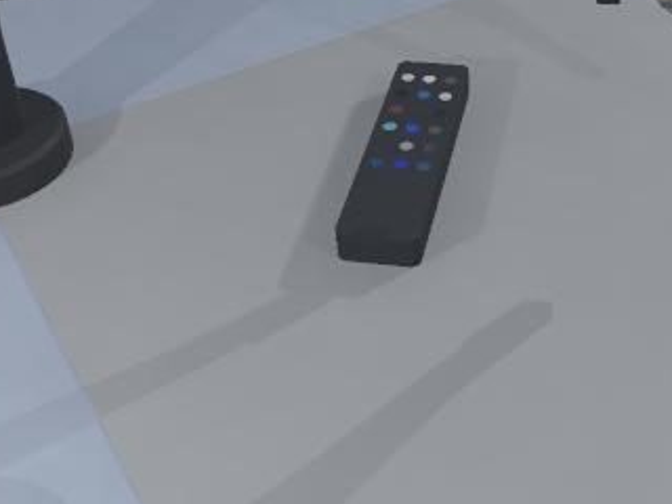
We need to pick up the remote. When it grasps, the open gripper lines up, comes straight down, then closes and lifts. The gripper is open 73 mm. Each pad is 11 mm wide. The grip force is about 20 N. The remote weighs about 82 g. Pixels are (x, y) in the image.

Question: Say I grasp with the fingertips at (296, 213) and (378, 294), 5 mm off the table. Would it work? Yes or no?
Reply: No
